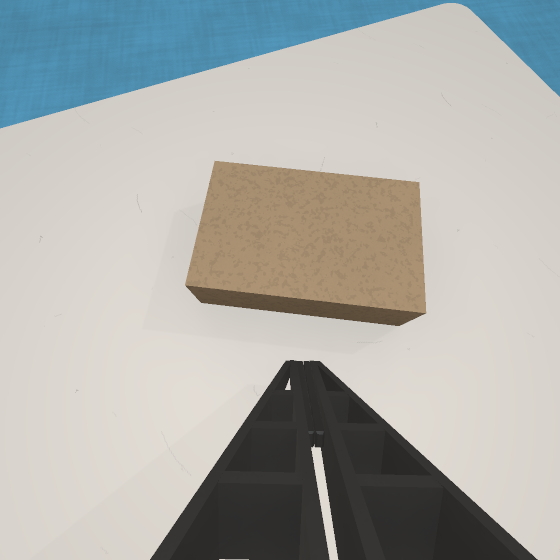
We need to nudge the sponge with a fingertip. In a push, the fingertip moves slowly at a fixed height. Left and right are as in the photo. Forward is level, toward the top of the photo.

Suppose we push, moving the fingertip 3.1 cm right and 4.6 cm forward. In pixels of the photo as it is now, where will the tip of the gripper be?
(371, 256)

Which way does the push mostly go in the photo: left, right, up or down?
up

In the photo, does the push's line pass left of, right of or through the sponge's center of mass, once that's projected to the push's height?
Right of it

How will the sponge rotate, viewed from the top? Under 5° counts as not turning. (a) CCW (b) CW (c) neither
a
